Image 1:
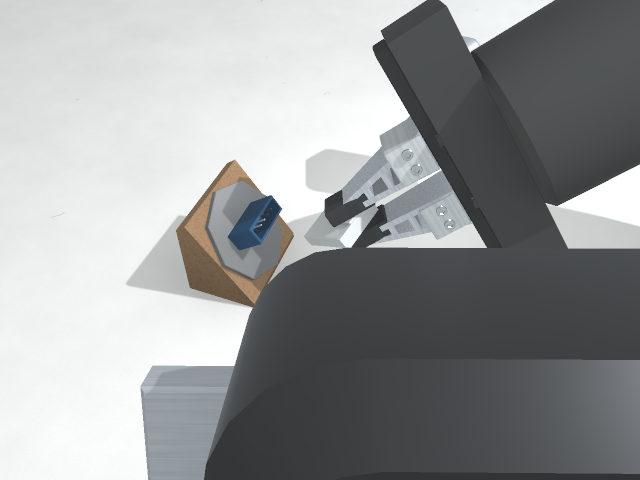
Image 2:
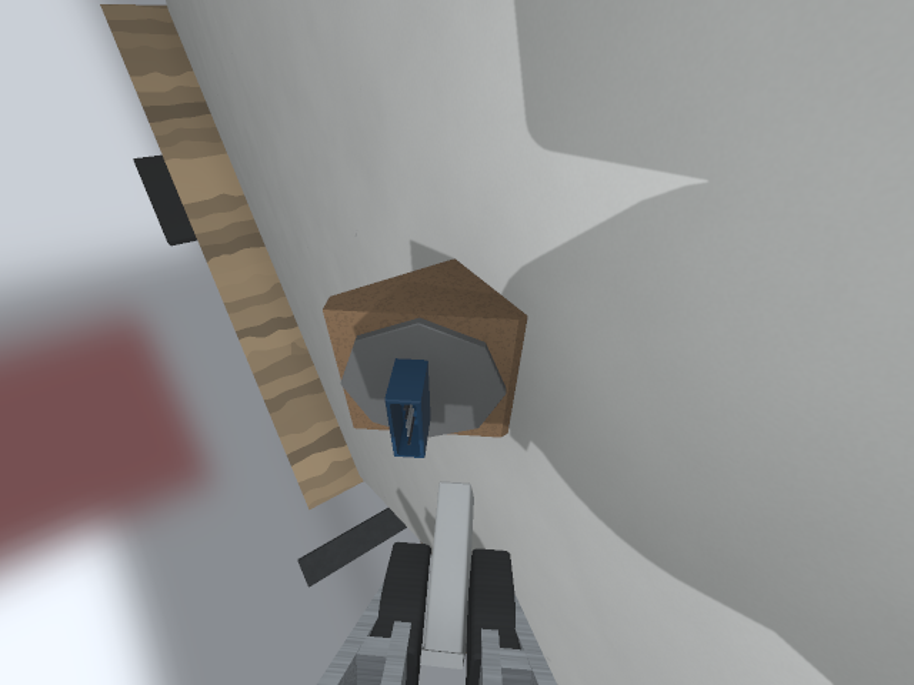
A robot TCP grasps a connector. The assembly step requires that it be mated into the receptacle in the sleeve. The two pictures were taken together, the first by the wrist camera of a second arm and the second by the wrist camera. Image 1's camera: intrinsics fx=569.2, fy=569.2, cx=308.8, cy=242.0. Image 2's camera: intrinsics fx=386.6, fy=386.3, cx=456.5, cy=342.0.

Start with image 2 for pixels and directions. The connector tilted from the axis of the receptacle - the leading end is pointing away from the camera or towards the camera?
Towards
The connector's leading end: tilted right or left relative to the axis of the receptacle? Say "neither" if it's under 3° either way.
neither
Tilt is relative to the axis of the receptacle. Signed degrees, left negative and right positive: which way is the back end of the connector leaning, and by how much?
+2°
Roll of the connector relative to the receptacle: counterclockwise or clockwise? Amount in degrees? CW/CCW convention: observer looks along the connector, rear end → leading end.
Counterclockwise, 3°
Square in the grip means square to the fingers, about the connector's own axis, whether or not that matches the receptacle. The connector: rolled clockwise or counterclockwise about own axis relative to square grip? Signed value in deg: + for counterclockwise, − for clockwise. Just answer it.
4
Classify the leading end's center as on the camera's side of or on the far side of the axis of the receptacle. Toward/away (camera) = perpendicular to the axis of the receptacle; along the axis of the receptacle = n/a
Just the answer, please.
Camera's side
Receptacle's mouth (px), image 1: (266, 218)
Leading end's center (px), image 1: (320, 223)
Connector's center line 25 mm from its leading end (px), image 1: (352, 224)
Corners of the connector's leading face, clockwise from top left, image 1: (330, 201), (338, 210), (311, 245), (303, 236)
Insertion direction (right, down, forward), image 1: [-0.75, 0.21, 0.63]
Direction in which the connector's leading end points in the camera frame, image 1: [-0.57, -0.04, 0.82]
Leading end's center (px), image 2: (458, 489)
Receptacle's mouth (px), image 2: (406, 431)
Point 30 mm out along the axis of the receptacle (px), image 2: (384, 540)
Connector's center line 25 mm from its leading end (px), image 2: (449, 620)
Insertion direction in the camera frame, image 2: [0.06, -0.66, 0.75]
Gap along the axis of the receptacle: 20.4 mm
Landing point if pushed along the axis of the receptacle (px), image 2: (463, 419)
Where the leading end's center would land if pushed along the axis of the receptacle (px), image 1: (290, 232)
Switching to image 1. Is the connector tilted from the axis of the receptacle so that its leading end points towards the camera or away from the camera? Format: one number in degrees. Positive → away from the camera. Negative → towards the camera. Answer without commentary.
19
